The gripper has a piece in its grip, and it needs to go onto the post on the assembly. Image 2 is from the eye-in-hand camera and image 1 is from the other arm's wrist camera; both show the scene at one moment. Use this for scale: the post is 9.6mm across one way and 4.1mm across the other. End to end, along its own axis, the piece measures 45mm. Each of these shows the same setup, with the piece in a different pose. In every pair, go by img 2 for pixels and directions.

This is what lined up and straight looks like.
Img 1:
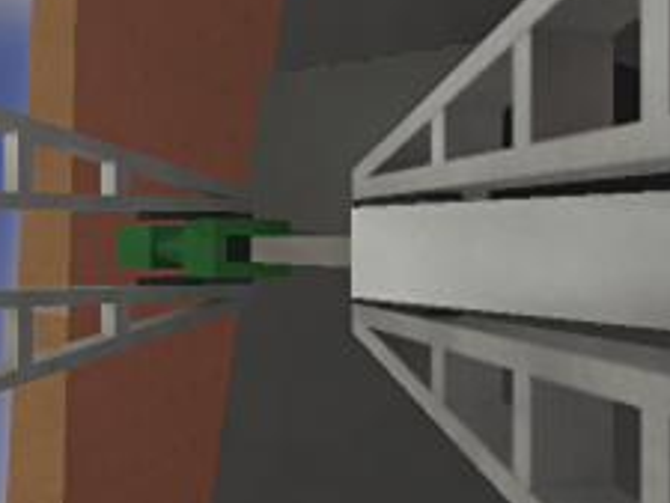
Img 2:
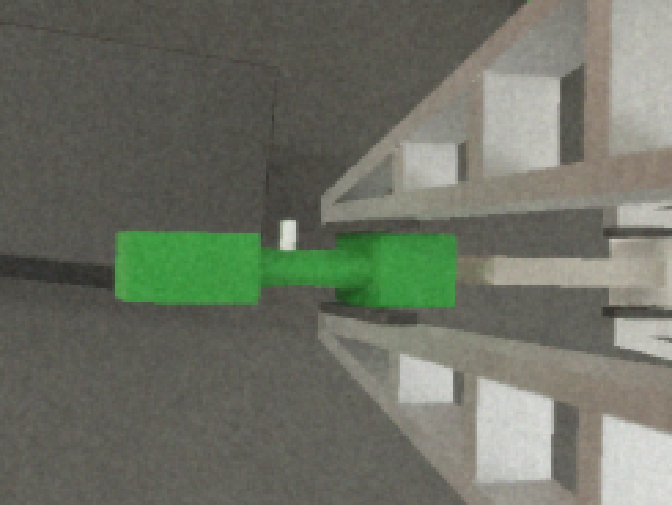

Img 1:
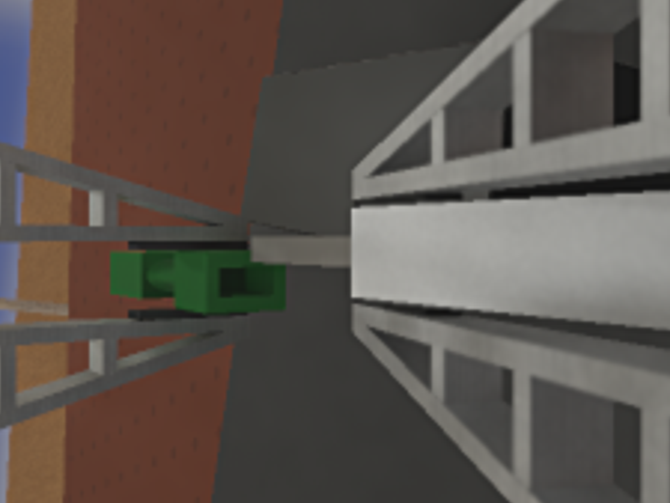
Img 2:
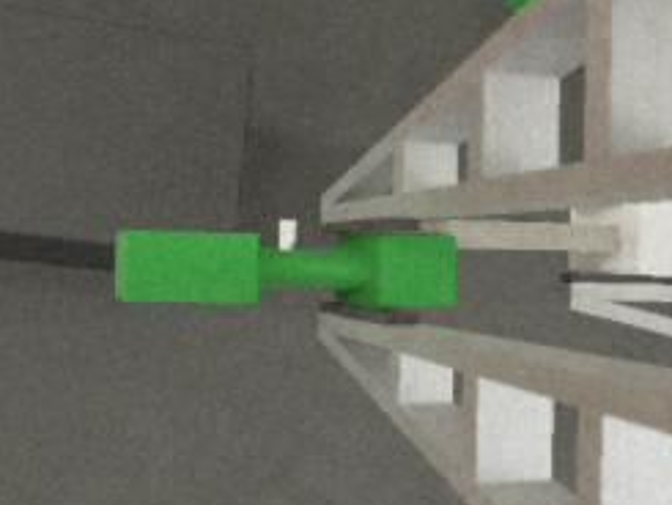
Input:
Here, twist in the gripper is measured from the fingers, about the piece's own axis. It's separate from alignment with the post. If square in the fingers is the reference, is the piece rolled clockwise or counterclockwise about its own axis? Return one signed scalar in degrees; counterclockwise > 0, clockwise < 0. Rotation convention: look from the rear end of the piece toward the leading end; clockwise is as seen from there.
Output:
0

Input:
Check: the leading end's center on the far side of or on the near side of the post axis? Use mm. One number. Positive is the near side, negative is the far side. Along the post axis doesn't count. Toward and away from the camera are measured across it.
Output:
4.1

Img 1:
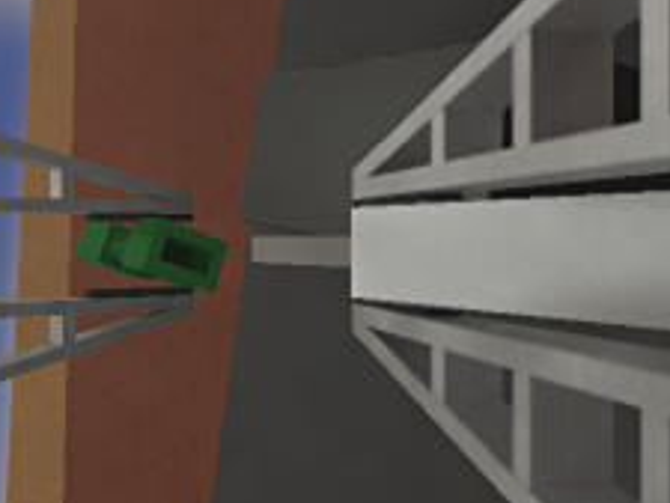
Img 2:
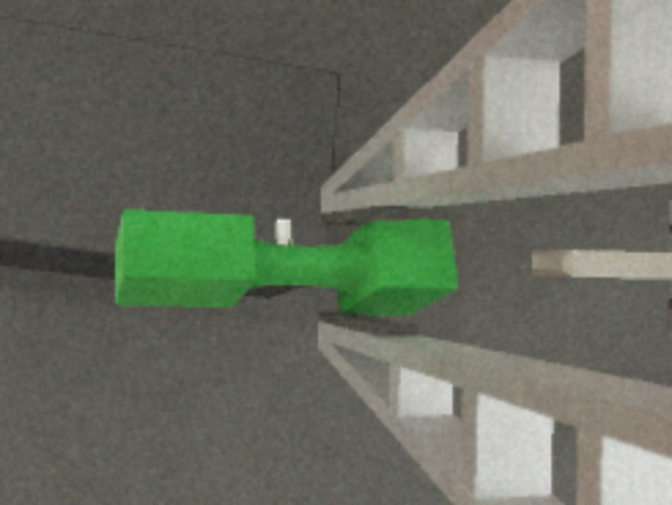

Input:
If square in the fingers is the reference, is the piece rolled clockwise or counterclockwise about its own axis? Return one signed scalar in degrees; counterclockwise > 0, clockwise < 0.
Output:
19

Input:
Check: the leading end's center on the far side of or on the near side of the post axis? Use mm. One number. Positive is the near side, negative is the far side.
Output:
4.6

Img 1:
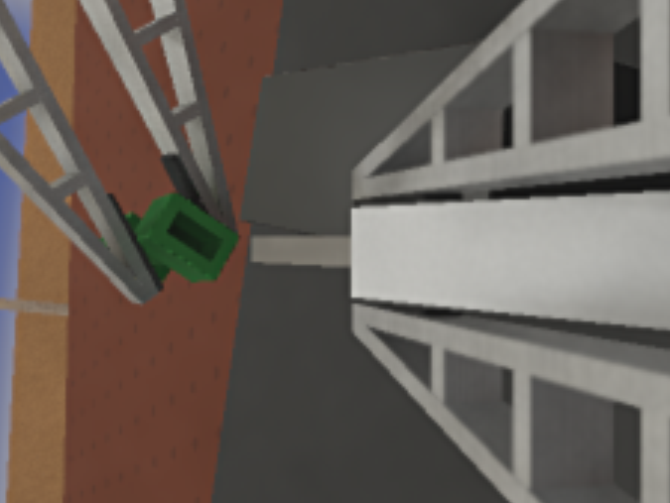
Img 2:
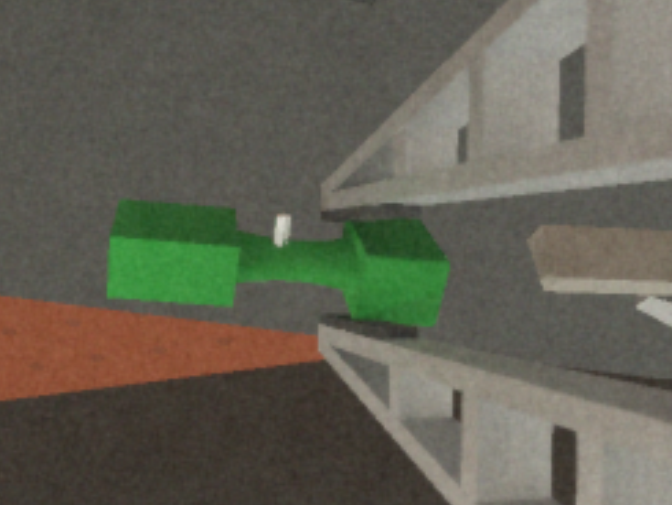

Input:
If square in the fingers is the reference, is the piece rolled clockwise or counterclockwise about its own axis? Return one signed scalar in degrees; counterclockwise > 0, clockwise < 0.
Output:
-25

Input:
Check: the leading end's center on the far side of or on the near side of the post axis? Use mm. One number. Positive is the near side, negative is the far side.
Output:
4.2
